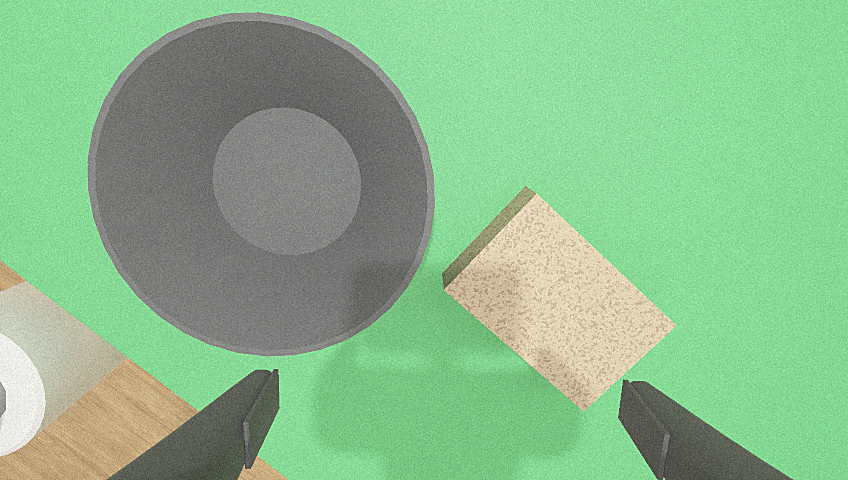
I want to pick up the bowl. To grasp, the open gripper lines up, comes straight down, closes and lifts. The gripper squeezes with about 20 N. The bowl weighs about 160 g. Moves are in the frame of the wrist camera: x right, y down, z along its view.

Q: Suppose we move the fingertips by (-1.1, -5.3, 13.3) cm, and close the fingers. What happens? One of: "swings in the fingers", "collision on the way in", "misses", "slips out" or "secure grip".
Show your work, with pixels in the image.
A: Open fingertips: (327, 210) and (502, 216)
Their height above the table: 3.6 cm
Way in: clear.
The fingers overlap it by 1.6 cm from their tips.
Width at the pads: 1.7 cm
Once gripped, the pads press on it about 25° from head-on.
Weight: about 160 g
Center of mass: (278, 188), 7.4 cm horizontally from the middle of where it's gripped
That's more twist than the pads can resist.
Answer: swings in the fingers

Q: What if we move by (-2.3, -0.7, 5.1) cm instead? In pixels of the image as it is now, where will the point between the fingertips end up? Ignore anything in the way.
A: (378, 332)

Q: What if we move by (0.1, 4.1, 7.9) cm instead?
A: (443, 438)

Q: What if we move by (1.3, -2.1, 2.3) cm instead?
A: (489, 303)
